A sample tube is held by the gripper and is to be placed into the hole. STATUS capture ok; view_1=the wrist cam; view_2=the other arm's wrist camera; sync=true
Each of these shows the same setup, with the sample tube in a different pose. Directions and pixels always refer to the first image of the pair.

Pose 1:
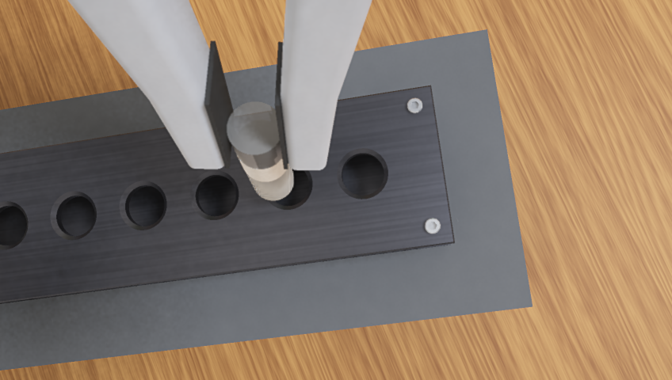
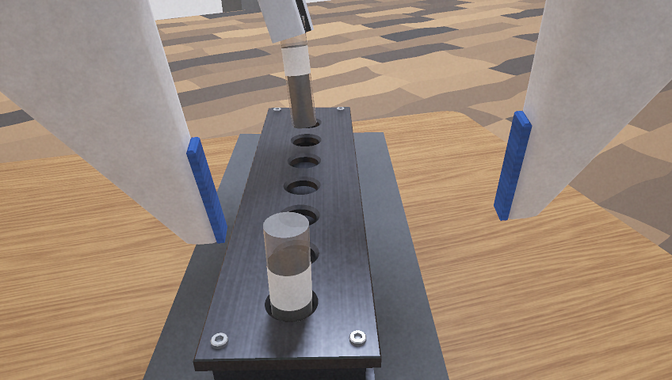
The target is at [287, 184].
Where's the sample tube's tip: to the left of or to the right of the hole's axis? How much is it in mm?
2 mm left
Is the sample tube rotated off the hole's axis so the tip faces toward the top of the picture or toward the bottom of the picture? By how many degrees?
6.3 deg down
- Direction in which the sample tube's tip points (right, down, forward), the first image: [-0.01, 0.22, 0.98]

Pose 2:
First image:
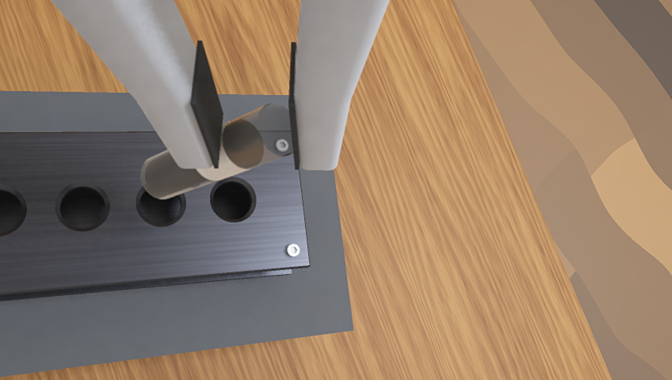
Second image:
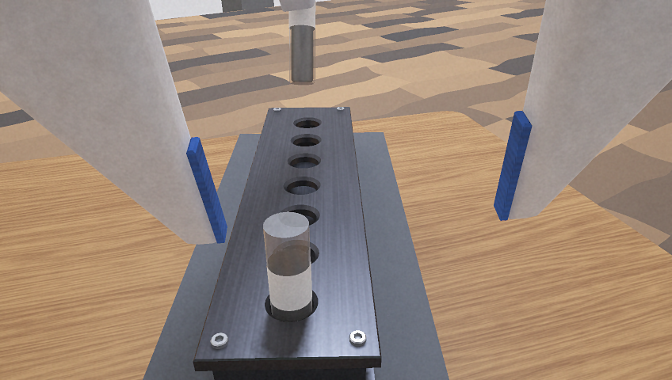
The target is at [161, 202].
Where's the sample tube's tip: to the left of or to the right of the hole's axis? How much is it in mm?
3 mm left
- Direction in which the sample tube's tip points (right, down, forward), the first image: [-0.71, 0.20, 0.67]

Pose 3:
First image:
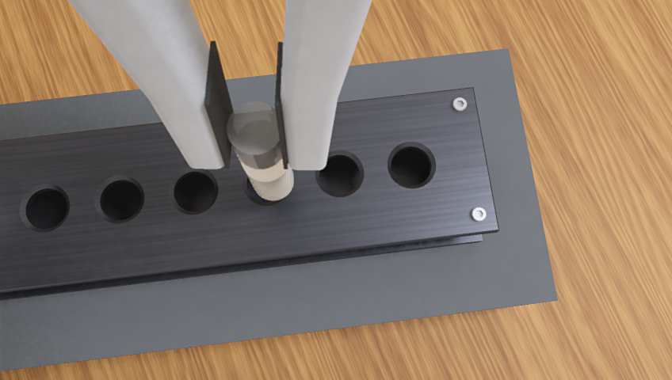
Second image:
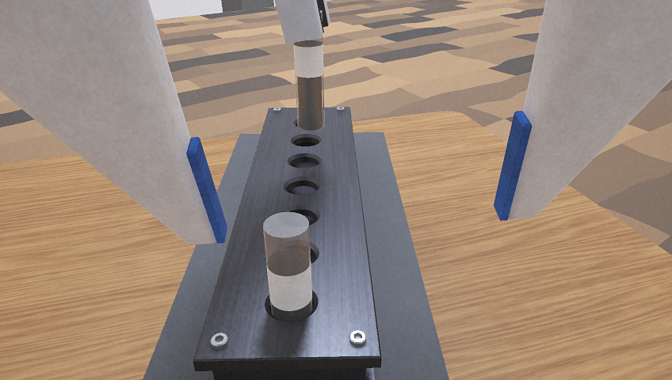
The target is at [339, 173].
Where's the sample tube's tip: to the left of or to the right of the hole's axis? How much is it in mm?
19 mm left
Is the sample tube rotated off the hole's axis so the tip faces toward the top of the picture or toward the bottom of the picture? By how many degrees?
0.0 deg
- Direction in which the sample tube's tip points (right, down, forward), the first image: [-0.01, 0.22, 0.98]
